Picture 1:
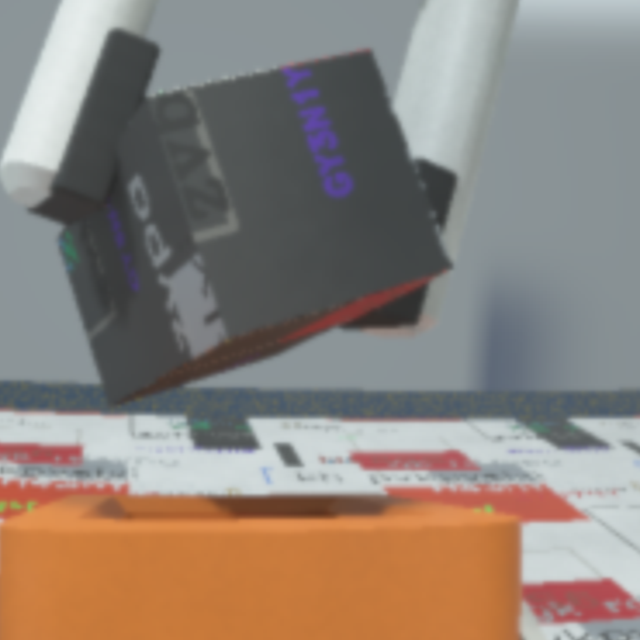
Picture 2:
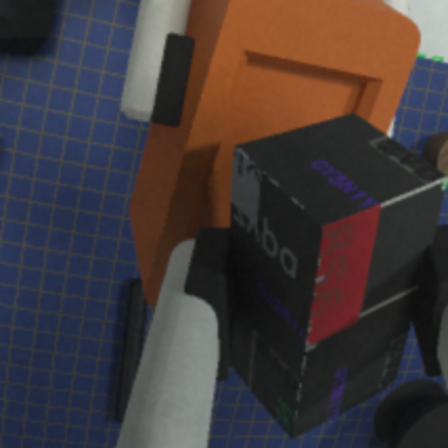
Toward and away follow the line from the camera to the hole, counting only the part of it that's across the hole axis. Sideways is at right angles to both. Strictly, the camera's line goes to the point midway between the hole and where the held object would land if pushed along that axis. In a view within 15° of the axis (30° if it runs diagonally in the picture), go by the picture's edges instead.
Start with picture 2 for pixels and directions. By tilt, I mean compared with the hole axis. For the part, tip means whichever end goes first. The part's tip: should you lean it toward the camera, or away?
away
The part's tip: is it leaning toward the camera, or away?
toward
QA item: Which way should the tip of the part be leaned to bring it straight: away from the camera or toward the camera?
The tip should be leaned 11.8° away from the camera.
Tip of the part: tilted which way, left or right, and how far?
13.7° to the left
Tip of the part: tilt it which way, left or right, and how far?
13.7° to the right
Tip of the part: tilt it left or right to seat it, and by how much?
Right by 13.7°
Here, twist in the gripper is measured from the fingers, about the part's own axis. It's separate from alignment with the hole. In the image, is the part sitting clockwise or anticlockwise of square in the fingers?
clockwise
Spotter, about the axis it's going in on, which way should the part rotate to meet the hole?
Clockwise
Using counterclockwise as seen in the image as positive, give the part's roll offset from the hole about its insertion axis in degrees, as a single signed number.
15.9
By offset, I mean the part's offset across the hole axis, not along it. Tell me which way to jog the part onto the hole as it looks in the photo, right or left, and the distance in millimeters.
Right, 2.7 millimeters
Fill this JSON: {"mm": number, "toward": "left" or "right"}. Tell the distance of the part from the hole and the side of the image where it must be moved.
{"mm": 2.7, "toward": "right"}
